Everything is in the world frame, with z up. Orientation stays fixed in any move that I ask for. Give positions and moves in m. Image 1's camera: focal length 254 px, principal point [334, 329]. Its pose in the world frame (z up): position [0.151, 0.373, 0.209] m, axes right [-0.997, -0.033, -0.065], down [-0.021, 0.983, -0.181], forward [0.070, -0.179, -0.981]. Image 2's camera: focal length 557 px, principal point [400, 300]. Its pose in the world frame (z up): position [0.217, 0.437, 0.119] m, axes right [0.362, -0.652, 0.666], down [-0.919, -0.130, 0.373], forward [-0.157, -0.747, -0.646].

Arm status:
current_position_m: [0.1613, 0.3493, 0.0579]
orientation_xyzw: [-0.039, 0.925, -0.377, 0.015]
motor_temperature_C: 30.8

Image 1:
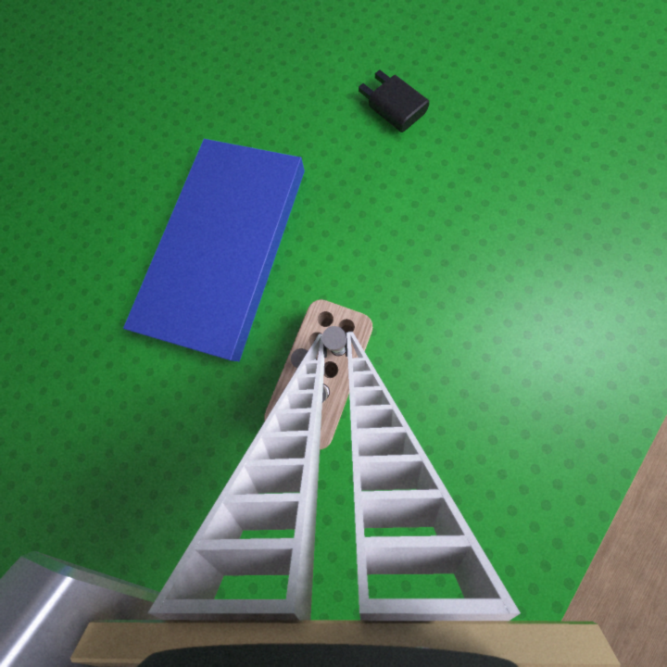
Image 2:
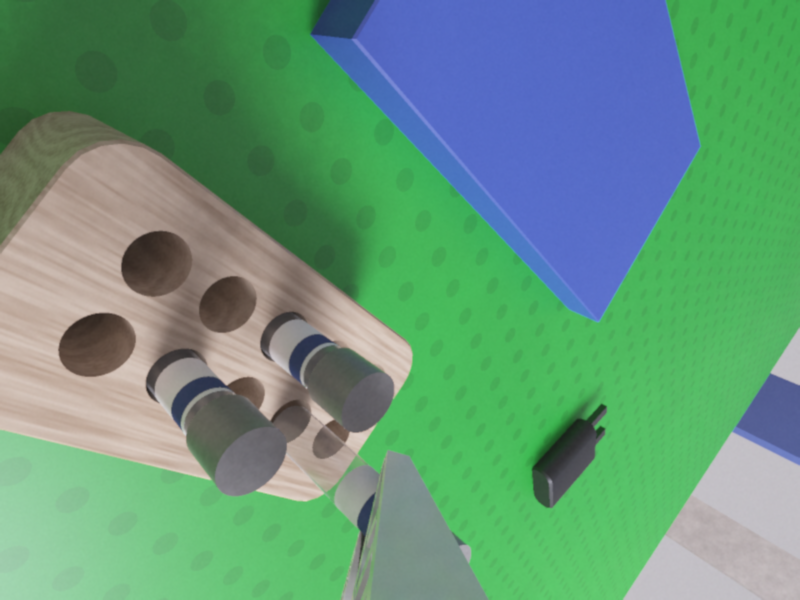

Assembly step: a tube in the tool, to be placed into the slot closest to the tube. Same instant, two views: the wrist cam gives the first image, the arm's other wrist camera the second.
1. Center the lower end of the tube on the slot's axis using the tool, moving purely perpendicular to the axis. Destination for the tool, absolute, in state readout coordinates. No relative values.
[0.1617, 0.3490, 0.0579]
